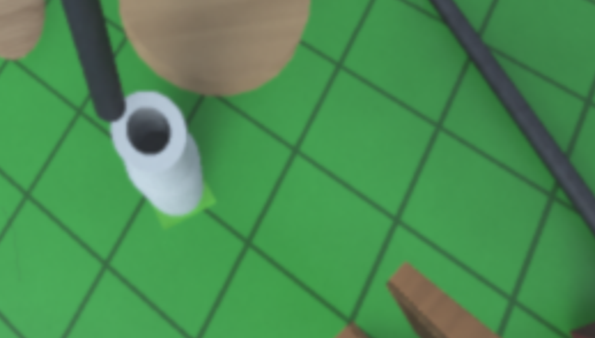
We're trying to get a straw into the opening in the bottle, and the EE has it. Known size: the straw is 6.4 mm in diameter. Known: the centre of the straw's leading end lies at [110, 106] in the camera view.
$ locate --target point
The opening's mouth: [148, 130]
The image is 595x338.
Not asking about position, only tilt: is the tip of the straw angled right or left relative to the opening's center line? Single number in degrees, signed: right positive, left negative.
0

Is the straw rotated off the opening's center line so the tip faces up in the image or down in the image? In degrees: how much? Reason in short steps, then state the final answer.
Tip at [110, 106]
30 mm back along its center line: [85, 18]
If it were straight, that would be at [87, 71]
The difference has a component of 55.0 px up in the image
At about 6.25 px/mm, that's 55.0 / 6.25 = 8.8 mm
Its rear end leans asin(8.8 / 30) = 17° that way, so its tip points down in the image
Answer: down, 17°

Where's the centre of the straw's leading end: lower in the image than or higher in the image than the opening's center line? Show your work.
Tip at [110, 106], opening at [148, 130]
Gap along the axis ≈ 2.5 mm
Pushed straight in, it lands at [111, 108]
Its miss has a component of 23.6 px up in the image
Scale that way ≈ 5.59 px/mm
Offset = 23.6 / 5.59 = 4.2 mm
Answer: higher

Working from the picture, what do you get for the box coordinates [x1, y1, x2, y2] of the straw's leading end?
[94, 90, 126, 122]

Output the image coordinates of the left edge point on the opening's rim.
[125, 131]

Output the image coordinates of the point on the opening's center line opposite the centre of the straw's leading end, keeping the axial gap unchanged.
[147, 128]

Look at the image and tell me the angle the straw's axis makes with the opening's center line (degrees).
17°
